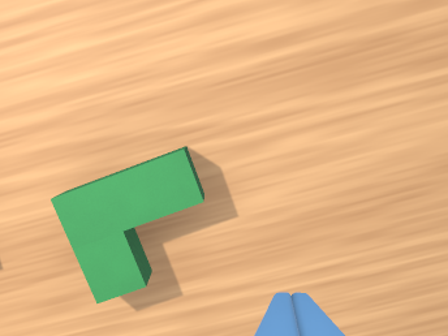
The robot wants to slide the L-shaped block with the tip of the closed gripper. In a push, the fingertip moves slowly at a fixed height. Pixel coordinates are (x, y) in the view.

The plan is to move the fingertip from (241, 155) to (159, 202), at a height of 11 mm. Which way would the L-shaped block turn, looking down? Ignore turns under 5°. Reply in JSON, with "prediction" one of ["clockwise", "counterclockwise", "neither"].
{"prediction": "neither"}
